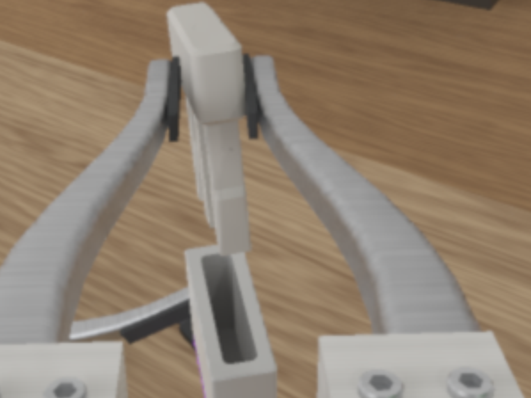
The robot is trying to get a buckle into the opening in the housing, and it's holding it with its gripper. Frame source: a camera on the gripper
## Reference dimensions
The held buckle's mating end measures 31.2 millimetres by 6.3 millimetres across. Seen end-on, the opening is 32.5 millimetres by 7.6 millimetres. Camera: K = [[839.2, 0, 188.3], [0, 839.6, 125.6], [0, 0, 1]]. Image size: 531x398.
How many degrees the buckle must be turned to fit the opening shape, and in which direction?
2° clockwise

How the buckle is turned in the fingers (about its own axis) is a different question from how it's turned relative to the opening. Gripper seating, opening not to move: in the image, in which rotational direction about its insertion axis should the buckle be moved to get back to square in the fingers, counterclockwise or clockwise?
Clockwise

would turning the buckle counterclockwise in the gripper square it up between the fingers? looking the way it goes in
no

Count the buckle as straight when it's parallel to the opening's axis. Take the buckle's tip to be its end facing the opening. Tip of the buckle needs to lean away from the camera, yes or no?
Yes

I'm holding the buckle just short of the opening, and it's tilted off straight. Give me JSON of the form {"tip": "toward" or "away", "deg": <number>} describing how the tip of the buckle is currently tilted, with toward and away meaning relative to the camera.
{"tip": "toward", "deg": 15}

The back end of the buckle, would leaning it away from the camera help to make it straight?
No

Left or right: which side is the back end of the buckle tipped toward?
Left

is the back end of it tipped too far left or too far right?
left
